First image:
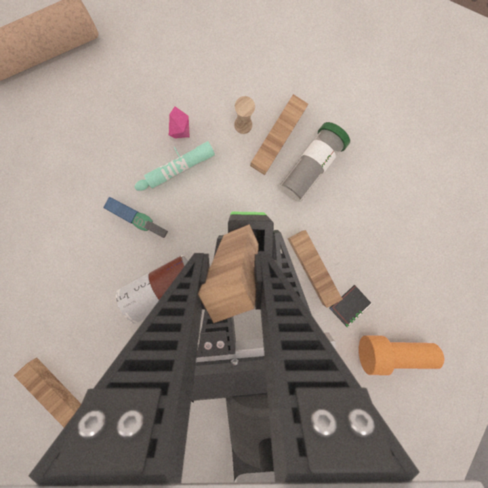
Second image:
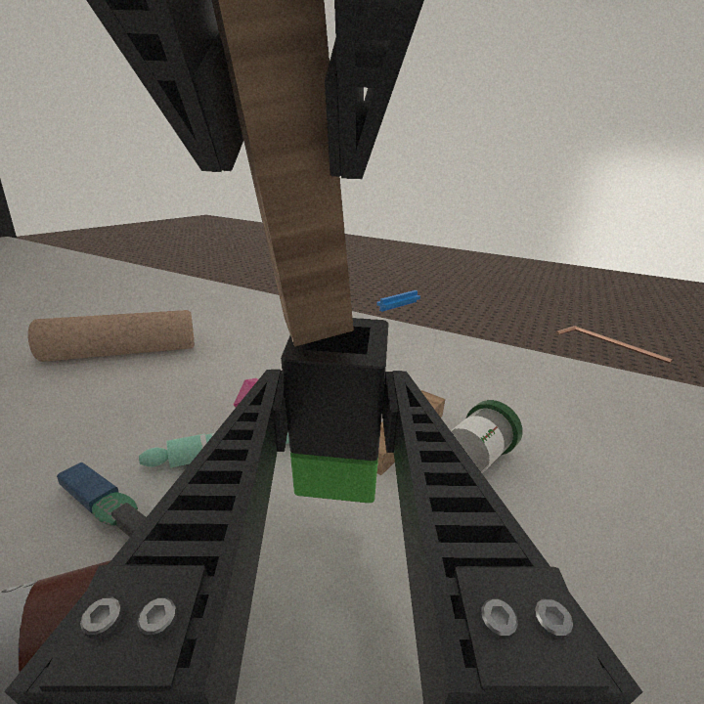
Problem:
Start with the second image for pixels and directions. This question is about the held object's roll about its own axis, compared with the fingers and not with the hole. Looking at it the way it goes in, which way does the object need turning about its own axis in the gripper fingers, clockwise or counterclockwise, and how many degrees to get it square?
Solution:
24.5° clockwise
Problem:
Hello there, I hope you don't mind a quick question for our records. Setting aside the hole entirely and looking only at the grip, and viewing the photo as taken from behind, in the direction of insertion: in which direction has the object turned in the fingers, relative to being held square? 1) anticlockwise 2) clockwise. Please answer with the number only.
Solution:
1
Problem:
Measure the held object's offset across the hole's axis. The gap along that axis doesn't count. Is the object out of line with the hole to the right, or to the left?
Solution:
left
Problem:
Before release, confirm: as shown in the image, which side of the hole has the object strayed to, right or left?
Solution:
Left
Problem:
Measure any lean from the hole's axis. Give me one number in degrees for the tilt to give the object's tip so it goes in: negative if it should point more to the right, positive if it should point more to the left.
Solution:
+5.6°
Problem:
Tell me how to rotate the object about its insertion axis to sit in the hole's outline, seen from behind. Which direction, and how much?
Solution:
Clockwise, 24.6 degrees
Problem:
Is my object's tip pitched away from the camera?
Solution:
Yes.
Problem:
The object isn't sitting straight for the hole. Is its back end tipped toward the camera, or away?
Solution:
Toward
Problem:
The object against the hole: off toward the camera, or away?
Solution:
away
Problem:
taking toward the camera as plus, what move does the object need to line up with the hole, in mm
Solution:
+1.8 mm
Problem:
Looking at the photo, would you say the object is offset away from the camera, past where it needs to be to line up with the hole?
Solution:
Yes
